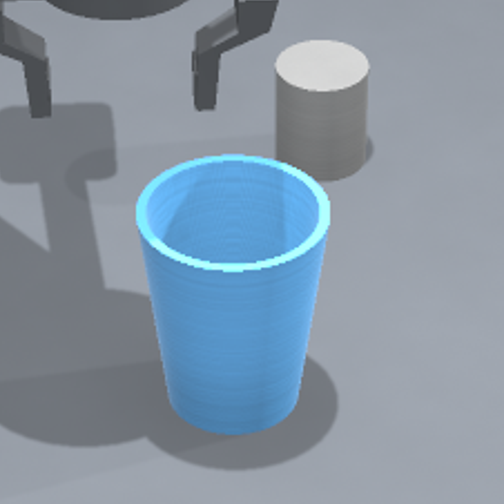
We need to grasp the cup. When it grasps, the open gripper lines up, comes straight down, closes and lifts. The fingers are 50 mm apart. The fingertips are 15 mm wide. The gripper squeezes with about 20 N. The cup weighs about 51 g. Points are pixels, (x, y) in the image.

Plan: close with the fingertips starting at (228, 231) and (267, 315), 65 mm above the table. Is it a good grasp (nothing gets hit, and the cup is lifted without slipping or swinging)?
Yes
